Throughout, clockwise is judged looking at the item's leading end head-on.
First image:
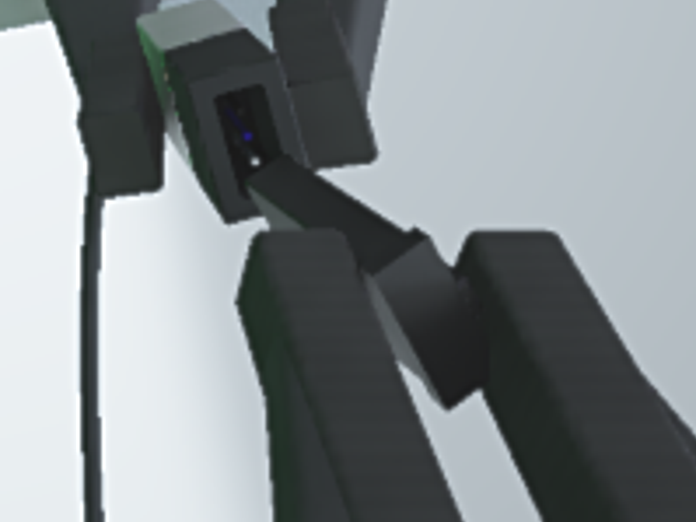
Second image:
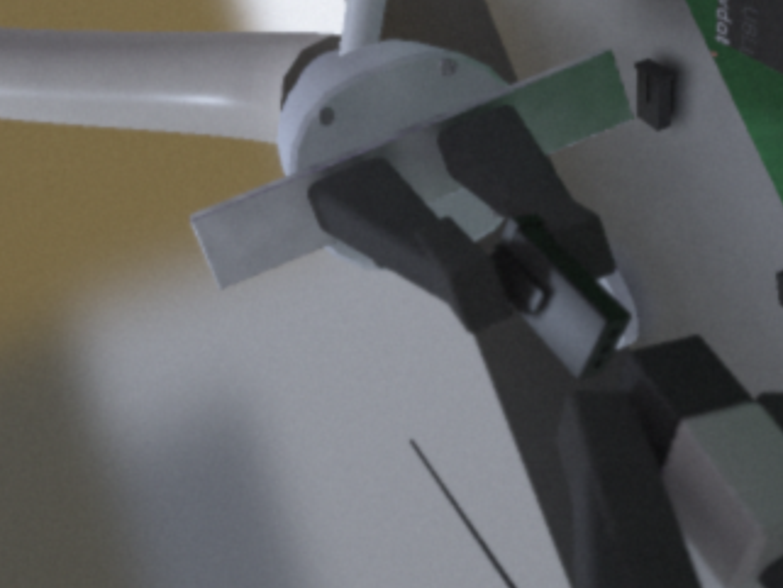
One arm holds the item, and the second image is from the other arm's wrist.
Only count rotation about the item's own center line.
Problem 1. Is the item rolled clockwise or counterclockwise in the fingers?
Clockwise

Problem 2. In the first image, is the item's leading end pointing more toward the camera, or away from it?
Away
